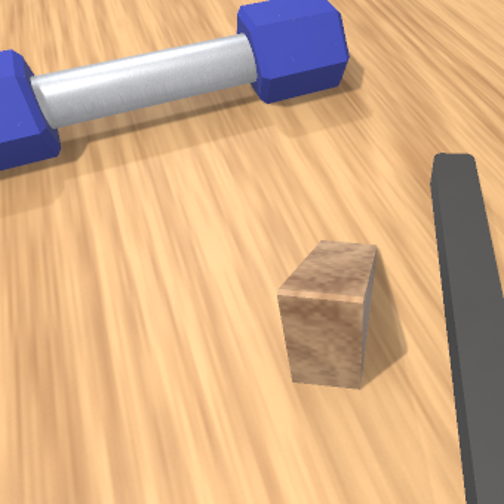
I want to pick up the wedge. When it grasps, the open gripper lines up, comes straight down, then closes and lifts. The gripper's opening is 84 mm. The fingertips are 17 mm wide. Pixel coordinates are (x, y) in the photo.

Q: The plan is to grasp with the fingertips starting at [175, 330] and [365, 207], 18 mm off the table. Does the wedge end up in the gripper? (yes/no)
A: no
